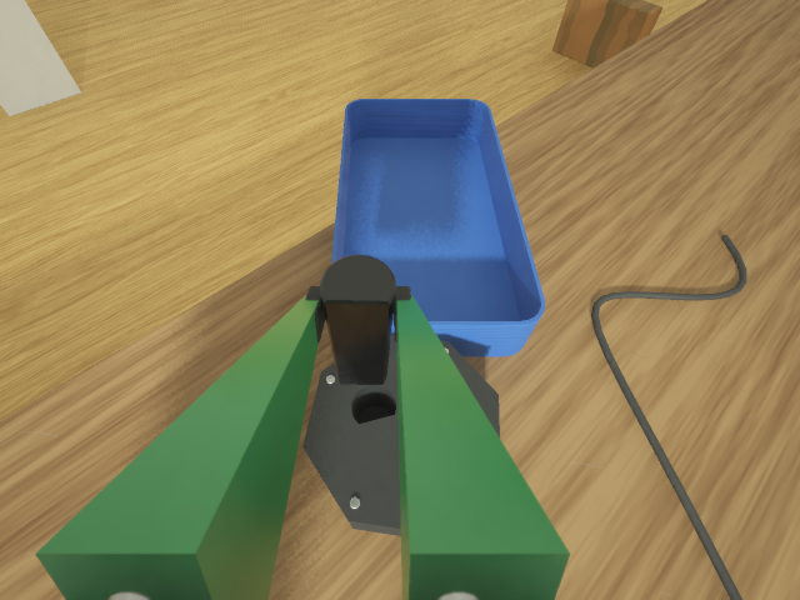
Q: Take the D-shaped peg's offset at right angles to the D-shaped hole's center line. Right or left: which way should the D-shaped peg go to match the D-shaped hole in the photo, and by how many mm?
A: Right, 4 mm
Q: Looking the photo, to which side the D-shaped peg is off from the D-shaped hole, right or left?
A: Left
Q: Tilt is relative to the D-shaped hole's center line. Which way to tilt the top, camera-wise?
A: Away from the camera.
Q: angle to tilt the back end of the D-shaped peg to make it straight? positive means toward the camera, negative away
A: -4.1°
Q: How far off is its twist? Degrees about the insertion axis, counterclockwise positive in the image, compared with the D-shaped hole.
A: -15.0
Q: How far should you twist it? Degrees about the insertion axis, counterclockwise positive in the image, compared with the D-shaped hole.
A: +15.0
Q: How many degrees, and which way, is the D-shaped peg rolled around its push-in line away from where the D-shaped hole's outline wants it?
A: 15.0° clockwise.
